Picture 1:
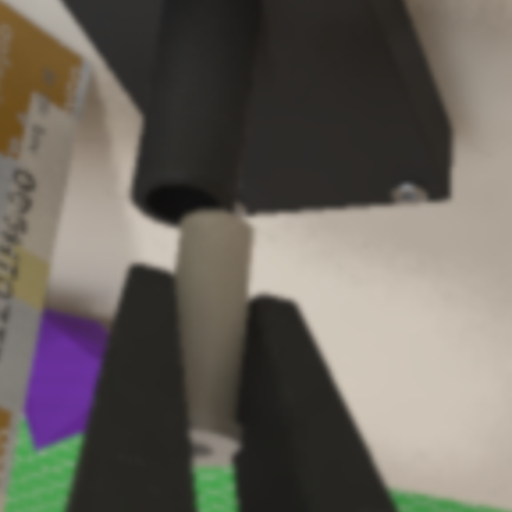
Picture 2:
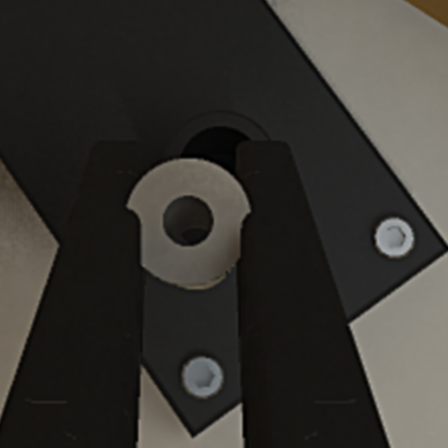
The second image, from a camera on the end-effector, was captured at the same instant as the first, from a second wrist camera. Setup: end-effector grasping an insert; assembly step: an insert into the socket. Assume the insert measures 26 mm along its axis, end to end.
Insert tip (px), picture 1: [217, 229]
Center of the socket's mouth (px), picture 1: [182, 204]
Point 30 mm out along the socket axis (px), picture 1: [147, 437]
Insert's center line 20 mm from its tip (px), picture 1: [198, 395]
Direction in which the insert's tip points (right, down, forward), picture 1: [0.12, -0.91, 0.40]
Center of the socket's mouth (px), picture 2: [220, 166]
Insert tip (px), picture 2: [196, 249]
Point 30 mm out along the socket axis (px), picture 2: [223, 119]
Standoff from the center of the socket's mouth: 8.0 mm
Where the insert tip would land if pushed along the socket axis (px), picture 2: [196, 256]
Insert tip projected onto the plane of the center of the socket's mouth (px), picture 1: [225, 169]
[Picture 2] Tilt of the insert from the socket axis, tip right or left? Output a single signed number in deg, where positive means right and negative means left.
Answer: 1
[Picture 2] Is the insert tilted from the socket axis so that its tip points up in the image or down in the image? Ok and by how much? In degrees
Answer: 0°
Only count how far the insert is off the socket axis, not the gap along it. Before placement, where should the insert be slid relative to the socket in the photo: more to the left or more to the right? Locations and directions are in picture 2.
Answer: It should be slid more to the right.
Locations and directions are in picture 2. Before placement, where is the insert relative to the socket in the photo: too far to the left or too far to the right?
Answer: It's too far to the left.
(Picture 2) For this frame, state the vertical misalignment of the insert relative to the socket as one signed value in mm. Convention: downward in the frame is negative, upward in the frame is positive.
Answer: -9.9 mm
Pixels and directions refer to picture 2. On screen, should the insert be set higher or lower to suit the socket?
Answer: higher
